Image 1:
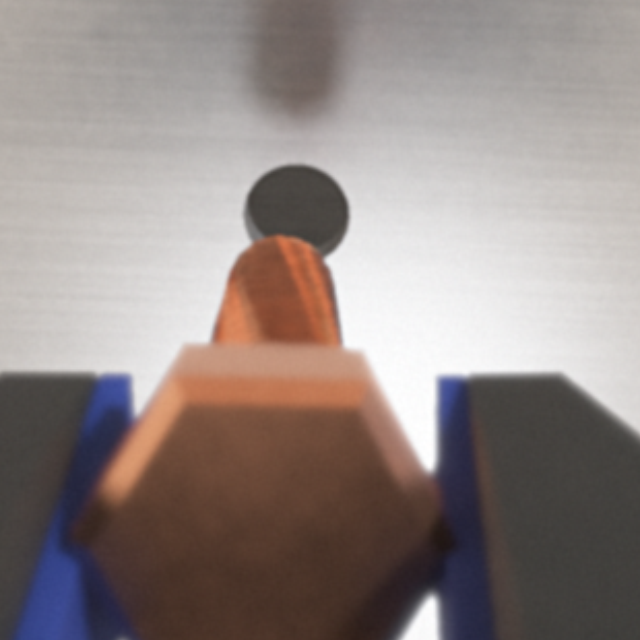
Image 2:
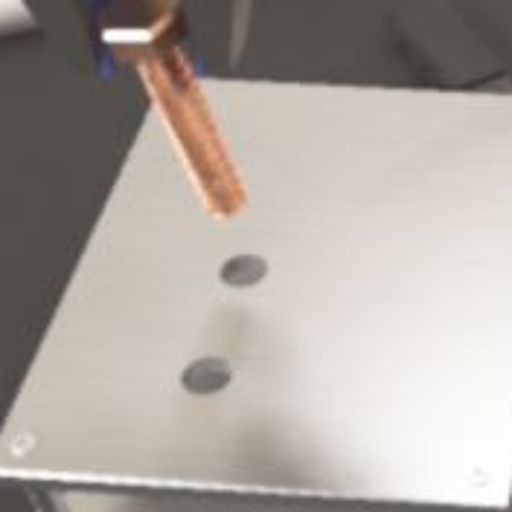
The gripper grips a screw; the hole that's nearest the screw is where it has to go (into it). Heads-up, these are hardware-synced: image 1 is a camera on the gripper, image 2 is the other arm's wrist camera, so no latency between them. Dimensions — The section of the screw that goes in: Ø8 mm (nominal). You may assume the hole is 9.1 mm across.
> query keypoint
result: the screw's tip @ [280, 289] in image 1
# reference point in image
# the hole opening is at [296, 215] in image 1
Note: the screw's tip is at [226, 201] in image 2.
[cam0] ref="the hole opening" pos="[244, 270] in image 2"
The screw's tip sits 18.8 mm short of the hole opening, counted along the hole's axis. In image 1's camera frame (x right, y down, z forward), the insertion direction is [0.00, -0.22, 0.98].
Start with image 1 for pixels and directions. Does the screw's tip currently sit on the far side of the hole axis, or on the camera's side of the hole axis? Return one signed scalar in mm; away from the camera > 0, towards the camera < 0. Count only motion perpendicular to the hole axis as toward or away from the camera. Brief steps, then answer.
Image 1: leading end at [280, 289], hole at [296, 215]
Image 2: leading end at [226, 201], hole at [244, 270]
Let g be the gap along the axis, d the offset away from image 1's camera, and s the offset to the right in image 1
s ≈ -0.3 mm
In image 1 it looks 5.4 mm out along the axis: 0.31 g + 0.95 d = 5.4
In image 2 it looks 13.0 mm out along the axis: 0.72 g + 0.6 d + 0.36 s = 13.0
Solving: g = 18.5 mm, d = -0.4 mm
So: -0.4
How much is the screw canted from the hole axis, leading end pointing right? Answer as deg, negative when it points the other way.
-1
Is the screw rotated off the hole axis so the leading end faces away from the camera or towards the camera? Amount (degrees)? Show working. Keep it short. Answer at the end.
If it were straight, the screw would be seen about 21° from end-on
It's seen about 11° from end-on
Its rear end leans 21 - 11 = 10° towards the camera, so its leading end points away from the camera
So: Away, 10 deg
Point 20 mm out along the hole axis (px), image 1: [282, 303]
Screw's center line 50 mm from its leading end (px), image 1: [266, 546]
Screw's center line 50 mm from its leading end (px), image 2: [137, 8]
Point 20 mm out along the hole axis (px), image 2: [224, 194]
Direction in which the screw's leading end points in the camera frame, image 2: [0.06, 0.56, 0.83]
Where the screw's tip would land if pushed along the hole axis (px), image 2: [244, 273]
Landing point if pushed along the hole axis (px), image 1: [294, 209]
